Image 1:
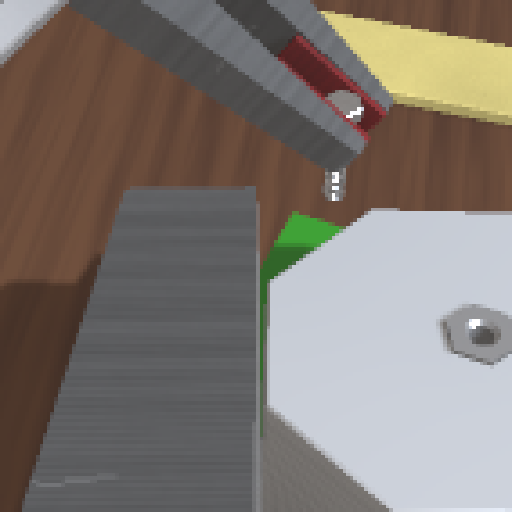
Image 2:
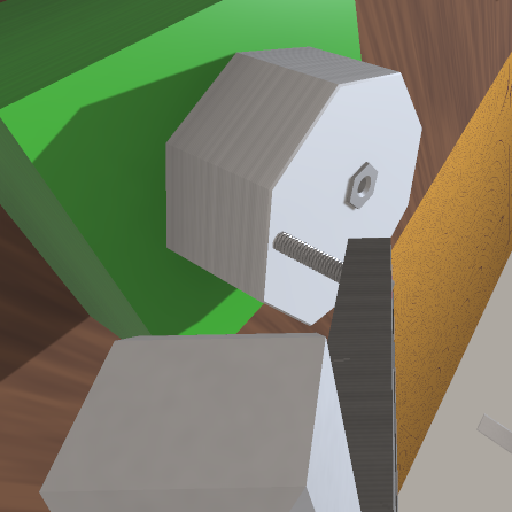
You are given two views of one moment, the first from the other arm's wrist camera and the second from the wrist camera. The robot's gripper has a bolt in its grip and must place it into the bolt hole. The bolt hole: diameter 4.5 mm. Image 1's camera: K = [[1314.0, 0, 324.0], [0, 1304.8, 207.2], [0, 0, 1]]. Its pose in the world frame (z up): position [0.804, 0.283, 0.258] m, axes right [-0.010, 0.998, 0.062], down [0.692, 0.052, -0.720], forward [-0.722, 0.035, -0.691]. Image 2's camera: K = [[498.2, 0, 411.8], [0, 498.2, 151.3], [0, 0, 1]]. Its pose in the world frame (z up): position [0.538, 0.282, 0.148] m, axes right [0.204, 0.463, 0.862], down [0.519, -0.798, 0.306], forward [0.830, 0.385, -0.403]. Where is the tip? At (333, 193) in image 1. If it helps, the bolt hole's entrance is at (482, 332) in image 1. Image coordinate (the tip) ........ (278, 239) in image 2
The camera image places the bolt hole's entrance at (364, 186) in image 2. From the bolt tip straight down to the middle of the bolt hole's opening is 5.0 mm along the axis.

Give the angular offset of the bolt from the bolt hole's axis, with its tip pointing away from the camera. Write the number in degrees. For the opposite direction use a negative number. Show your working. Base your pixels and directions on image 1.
Tip at (333, 193)
20 mm back along its center line: (341, 121)
If it were straight, that would be at (340, 111)
The difference has a component of 8.9 px nearer to the camera
At about 3.63 px/mm, that's 8.9 / 3.63 = 2.5 mm
Its tail end leans asin(2.5 / 20) = 7° that way, so its tip points further from the camera
Answer: 7
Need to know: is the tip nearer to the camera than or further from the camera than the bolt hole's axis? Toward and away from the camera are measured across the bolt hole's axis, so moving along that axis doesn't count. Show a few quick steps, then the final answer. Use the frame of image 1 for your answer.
Image 1: tip at (333, 193), bolt hole at (482, 332)
Image 2: tip at (278, 239), bolt hole at (364, 186)
Let g be the gap along the axis, d the offset away from image 1's camera, and s the offset to the right in image 1
s ≈ -30.4 mm
In image 1 it looks 19.1 mm out along the axis: 0.67 g + 0.74 d + 0.07 s = 19.1
In image 2 it looks -11.8 mm out along the axis: 0.89 g - 0.41 d + 0.21 s = -11.8
Solving: g = 5.0 mm, d = 24.1 mm
Answer: further
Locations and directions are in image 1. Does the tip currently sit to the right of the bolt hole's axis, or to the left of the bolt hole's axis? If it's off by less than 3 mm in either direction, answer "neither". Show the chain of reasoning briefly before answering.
Tip at (333, 193), bolt hole at (482, 332)
Gap along the axis ≈ 5.0 mm
Pushed straight in, it lands at (331, 213)
Its miss has a component of 167.1 px to the left
Scale that way ≈ 5.5 px/mm
Offset = 167.1 / 5.5 = 30.4 mm
Answer: left
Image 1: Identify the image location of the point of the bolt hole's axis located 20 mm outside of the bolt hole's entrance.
(500, 253)
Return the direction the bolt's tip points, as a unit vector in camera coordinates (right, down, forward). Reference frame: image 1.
[-0.06, 0.63, 0.78]
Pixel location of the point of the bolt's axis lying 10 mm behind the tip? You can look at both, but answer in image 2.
(319, 261)
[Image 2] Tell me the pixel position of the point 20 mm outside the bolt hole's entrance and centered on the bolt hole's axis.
(428, 212)
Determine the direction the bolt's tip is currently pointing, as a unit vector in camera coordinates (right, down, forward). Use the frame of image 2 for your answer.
[-0.88, -0.37, 0.30]
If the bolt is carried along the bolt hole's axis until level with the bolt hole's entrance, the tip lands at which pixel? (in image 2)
(259, 230)
